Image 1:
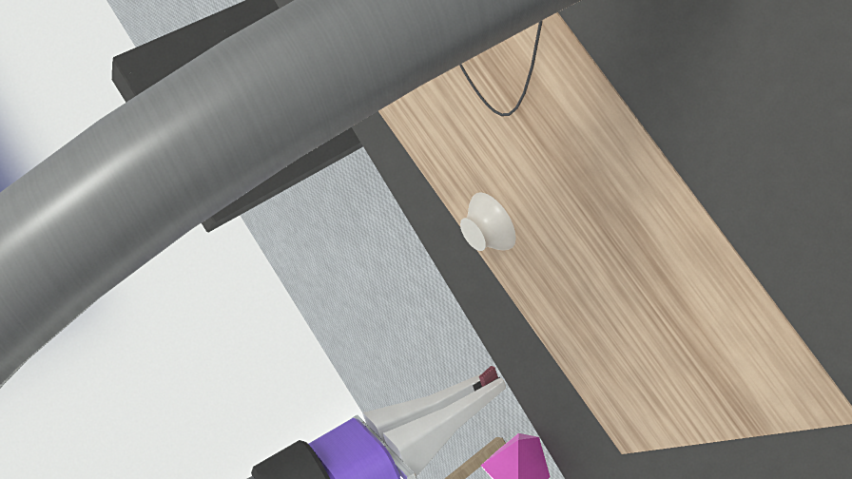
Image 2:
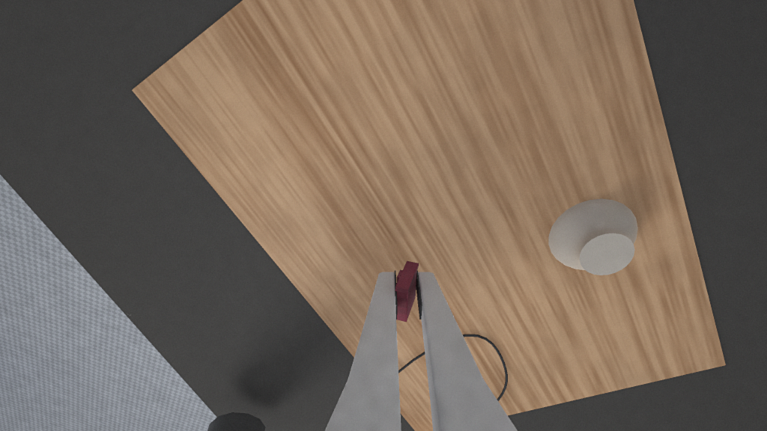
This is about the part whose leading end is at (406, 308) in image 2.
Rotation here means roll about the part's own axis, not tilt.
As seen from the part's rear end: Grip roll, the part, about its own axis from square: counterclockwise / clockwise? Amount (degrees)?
18.3 degrees clockwise
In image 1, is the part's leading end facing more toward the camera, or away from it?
Toward
